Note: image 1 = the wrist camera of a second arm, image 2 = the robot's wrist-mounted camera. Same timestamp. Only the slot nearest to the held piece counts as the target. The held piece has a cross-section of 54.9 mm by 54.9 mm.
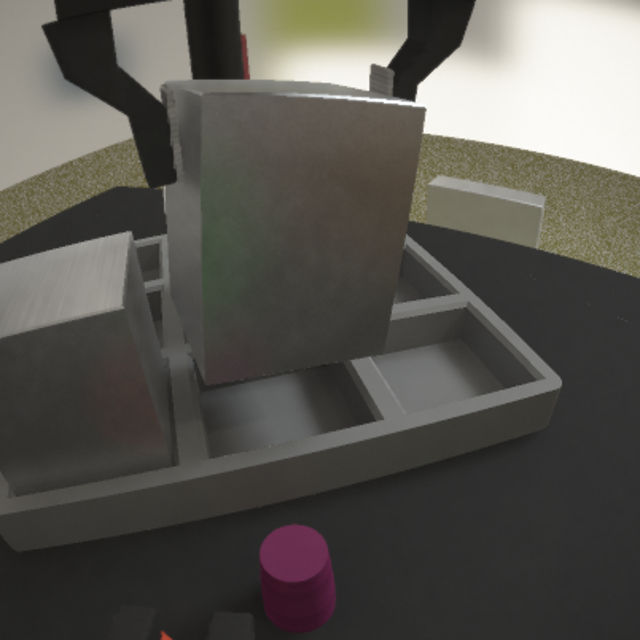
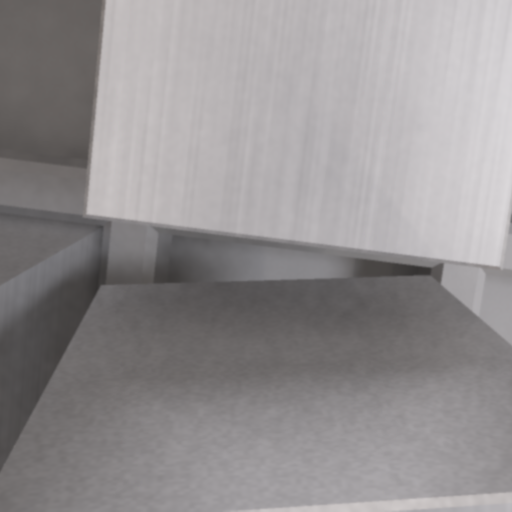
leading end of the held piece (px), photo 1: (268, 322)
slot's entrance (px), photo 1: (274, 383)
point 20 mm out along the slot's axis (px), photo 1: (269, 336)
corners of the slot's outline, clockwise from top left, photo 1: (191, 355), (326, 328), (376, 416), (207, 454)
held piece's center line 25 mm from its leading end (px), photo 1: (271, 251)
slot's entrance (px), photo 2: (278, 385)
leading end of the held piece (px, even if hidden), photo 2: (271, 434)
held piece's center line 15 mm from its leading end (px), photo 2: (278, 475)
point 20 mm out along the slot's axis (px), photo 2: (272, 423)
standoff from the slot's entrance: 25.2 mm
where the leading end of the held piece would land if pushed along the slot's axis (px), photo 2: (278, 384)
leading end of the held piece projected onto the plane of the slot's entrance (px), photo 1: (274, 382)
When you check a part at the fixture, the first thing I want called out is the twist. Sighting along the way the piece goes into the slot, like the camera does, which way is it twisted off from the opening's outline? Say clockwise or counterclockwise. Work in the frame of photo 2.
counterclockwise
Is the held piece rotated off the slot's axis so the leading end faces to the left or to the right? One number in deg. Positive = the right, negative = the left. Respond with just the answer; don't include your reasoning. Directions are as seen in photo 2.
-8
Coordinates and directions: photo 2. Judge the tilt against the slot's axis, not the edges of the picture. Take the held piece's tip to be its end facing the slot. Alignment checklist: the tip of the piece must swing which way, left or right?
right
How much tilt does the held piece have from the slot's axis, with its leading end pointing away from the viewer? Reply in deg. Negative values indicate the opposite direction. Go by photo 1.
-1
